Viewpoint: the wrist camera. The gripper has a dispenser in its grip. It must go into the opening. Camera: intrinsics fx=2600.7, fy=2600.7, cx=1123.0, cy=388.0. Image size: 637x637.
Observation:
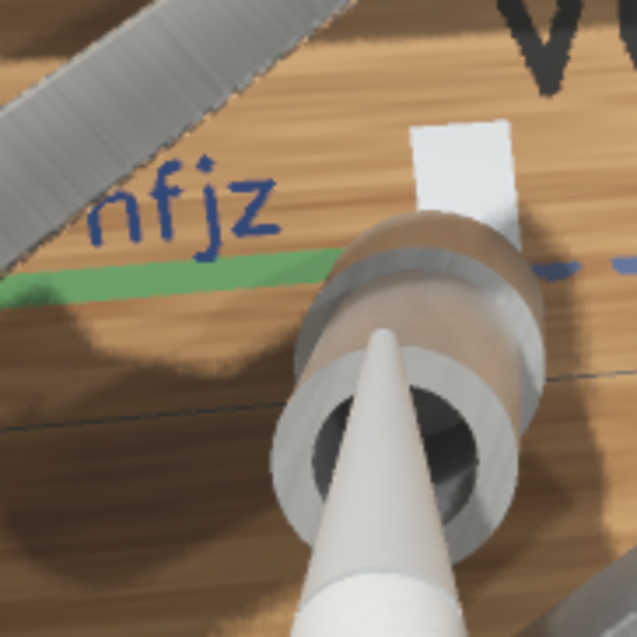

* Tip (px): [383, 341]
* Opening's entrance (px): [396, 462]
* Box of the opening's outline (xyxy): [312, 383, 478, 540]
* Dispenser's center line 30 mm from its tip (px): [380, 549]
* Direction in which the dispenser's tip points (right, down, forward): [-0.24, -0.44, 0.86]
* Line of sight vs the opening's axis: 13°
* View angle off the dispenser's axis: 25°
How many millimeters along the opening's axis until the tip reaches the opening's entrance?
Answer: Unclear from nearly end-on: probably 7 to 29 mm. A side view would settle it.
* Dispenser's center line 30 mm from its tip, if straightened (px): [354, 424]
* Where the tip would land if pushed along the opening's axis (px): [392, 317]
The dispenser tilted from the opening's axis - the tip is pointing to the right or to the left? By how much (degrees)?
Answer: Left, 2°
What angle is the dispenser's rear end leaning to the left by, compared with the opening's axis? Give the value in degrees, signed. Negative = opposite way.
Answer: -2
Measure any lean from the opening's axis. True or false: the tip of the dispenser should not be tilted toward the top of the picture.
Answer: True
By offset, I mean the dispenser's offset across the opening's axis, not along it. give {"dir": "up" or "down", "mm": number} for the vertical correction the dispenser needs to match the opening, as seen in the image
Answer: {"dir": "down", "mm": 11.2}
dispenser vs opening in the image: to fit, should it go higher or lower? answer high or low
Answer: low
